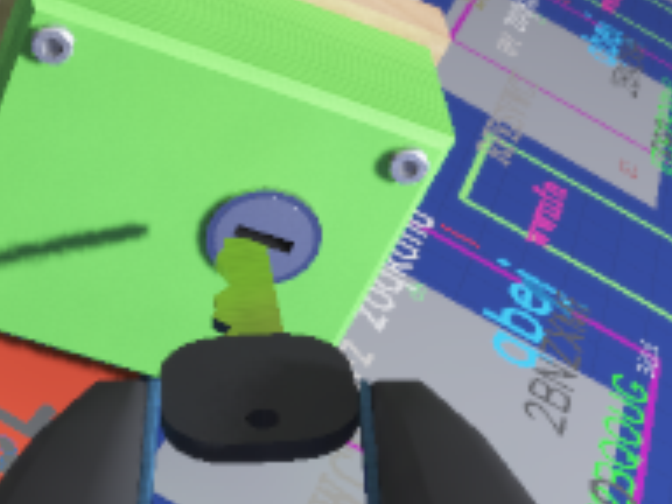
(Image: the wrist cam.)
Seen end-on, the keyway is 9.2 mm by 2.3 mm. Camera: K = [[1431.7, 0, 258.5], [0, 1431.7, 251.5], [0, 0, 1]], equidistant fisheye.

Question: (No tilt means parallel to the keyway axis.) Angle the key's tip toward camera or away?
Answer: toward
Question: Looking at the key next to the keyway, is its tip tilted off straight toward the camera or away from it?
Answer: Its tip is tilted off away from the camera.
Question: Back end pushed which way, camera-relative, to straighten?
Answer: Away from the camera.
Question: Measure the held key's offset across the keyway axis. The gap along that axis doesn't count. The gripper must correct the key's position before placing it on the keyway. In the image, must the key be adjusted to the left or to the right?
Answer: To the right
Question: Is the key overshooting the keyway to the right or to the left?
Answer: left
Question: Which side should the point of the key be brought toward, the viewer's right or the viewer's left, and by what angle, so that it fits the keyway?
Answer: The viewer's right, 3°
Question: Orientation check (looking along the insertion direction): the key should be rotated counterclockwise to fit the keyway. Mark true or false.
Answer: False
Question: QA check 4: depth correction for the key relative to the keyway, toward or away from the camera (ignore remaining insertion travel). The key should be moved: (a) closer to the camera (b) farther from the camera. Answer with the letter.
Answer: b
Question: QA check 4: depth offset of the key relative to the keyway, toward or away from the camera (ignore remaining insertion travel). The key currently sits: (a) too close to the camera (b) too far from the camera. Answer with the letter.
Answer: a
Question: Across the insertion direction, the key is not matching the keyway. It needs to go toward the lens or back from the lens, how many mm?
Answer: Back from the lens, 6 mm.
